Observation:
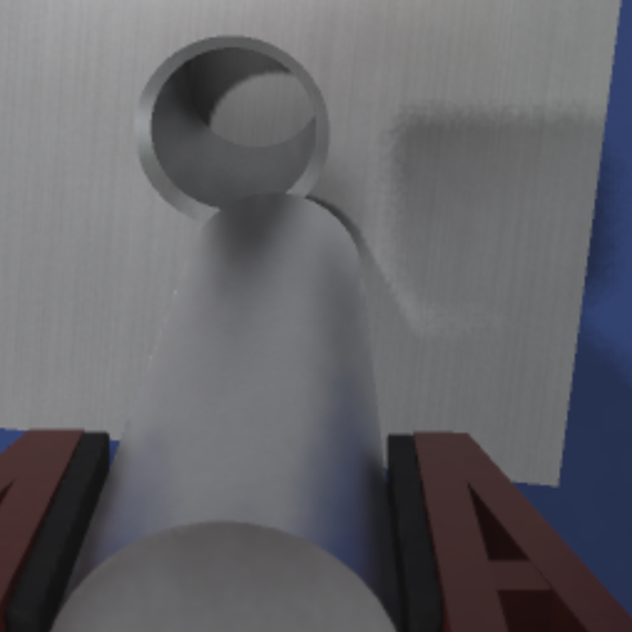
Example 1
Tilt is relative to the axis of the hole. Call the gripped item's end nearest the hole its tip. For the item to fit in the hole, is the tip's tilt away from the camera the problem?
Yes
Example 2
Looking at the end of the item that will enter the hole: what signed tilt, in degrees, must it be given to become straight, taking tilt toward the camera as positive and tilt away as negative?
2.3°
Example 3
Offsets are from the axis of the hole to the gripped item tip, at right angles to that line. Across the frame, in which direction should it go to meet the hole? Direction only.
left
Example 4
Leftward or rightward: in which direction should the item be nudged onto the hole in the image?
Leftward
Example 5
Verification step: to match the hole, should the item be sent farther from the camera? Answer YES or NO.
NO
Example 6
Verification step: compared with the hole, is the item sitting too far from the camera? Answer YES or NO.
YES
